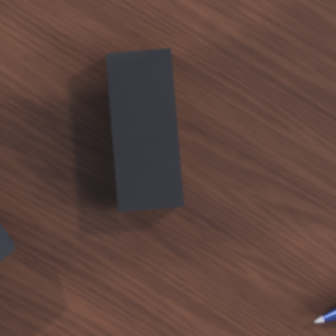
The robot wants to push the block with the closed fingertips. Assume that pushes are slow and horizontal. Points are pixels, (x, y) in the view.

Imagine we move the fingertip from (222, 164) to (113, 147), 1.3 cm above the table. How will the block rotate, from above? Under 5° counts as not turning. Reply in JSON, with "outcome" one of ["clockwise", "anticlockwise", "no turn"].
{"outcome": "clockwise"}
